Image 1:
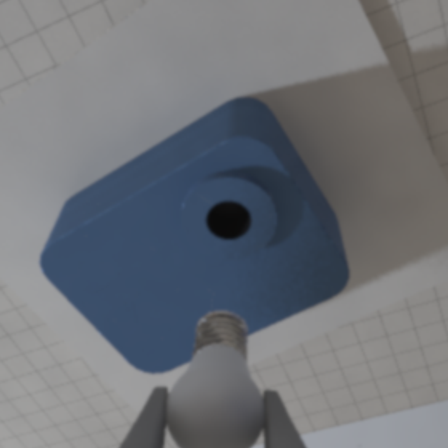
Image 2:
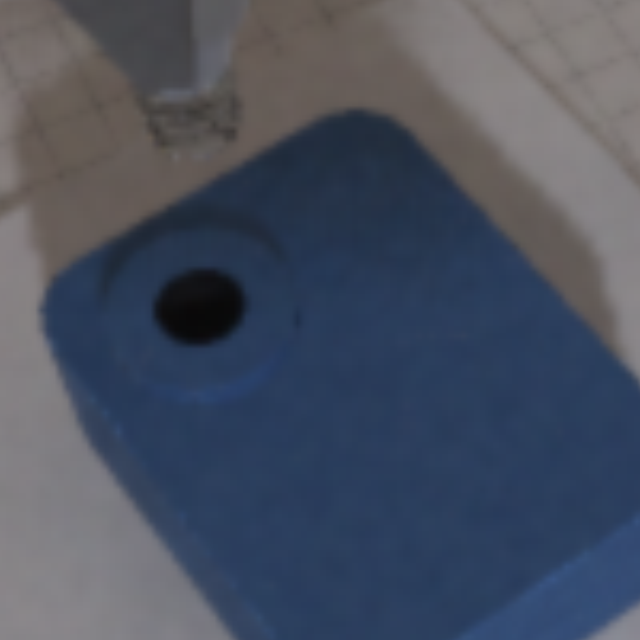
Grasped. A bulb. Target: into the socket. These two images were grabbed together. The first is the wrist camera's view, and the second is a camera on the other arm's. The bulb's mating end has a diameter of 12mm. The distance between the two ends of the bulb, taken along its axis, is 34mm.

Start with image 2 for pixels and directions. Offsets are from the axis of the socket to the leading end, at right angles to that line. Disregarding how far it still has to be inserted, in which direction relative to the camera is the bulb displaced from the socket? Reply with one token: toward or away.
toward
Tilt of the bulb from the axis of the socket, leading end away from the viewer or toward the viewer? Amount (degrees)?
2 degrees away
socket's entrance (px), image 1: (228,220)
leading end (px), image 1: (222,329)
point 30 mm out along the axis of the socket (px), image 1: (226,287)
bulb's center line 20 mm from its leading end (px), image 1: (216,394)
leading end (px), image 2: (193,121)
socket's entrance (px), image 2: (200,306)
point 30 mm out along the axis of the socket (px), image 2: (164,169)
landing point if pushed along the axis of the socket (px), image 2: (236,307)
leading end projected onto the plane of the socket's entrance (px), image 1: (226,235)
